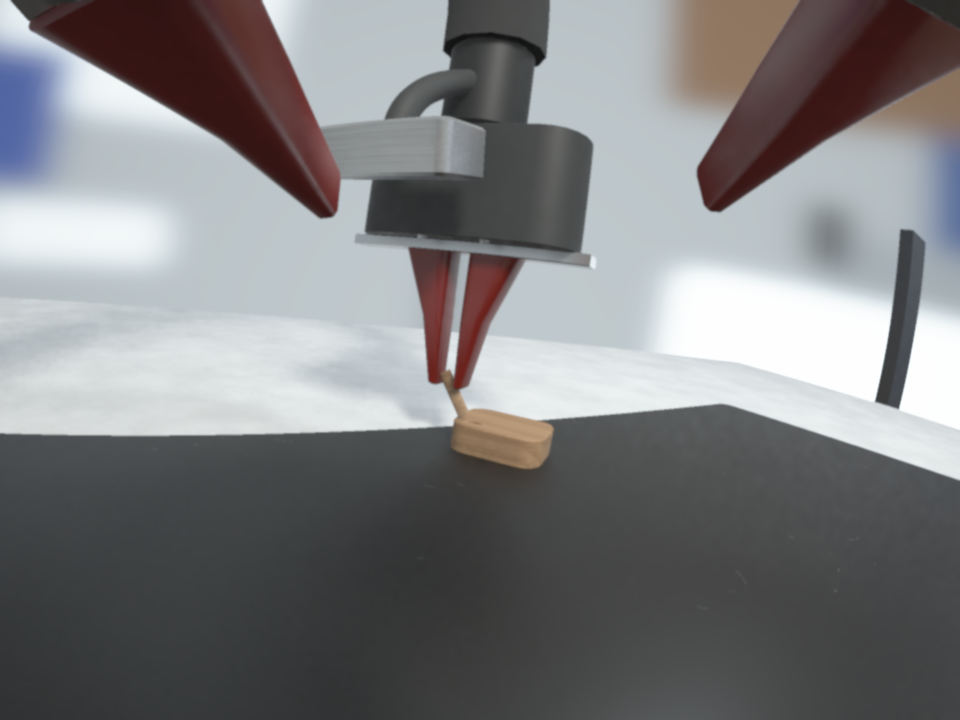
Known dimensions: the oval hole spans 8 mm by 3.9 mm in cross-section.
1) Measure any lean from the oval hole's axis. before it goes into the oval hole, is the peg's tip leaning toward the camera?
yes

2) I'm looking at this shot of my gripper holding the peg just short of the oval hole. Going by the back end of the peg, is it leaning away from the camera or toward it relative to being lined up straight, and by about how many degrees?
Away from the camera, 14°

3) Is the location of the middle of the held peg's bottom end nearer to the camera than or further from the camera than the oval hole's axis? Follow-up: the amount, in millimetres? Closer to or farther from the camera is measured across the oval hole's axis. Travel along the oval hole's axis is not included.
Nearer, 1 mm

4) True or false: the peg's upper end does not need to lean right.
false

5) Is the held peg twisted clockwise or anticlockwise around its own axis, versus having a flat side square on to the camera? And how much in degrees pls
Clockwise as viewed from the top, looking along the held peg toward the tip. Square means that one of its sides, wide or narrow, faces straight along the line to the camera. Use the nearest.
Hard to tell from this view: somewhere between 45° clockwise and 9° clockwise. A closer look or another angle would help.

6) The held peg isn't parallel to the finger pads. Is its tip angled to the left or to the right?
Right

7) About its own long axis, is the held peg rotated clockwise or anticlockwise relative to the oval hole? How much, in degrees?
Hard to tell from this view: probably between 34° clockwise and 2° anticlockwise. I'd look again from closer, or from another side.

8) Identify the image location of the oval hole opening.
(474, 422)

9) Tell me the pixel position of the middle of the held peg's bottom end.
(464, 415)

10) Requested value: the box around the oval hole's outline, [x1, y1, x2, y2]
[467, 420, 481, 424]

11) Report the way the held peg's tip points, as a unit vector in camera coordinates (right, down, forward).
[0.41, 0.91, -0.06]

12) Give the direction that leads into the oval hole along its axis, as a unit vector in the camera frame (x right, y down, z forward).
[-0.14, 0.98, 0.16]

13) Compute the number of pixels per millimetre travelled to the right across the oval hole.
1.9

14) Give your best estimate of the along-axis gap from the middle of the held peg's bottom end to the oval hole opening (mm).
3 mm

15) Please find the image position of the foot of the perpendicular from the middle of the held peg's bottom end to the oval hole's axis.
(475, 417)

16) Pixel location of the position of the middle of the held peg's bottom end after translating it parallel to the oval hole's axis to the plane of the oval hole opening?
(463, 421)

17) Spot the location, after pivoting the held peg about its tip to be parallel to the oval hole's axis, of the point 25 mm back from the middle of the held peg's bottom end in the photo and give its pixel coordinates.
(470, 370)
